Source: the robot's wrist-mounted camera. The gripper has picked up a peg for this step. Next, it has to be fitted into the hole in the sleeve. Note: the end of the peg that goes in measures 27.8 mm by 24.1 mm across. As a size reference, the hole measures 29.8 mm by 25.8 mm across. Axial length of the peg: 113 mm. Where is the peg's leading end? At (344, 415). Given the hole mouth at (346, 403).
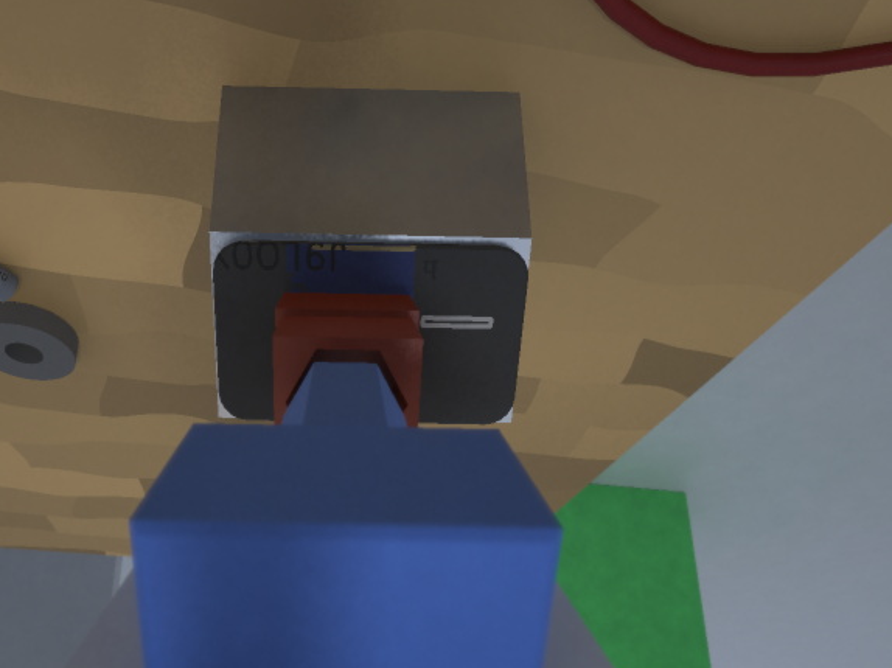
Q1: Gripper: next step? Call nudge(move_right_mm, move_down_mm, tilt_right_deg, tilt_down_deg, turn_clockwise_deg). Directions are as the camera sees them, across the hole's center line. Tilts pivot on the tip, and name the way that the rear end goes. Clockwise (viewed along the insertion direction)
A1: nudge(0.6, -0.2, 0, 0, 0)
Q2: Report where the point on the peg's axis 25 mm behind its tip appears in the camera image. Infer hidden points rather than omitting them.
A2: (344, 447)
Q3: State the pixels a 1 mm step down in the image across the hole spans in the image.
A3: 4.1
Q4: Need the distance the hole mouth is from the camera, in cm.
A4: 19.1 cm
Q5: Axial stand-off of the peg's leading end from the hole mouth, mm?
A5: Can't tell exactly when looking along the axis: roughly 0 to 15 mm. A look from the side would settle it.
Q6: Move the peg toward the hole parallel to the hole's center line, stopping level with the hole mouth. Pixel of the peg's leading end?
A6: (344, 404)
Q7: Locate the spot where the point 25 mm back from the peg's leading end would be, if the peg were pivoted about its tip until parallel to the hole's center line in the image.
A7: (344, 447)
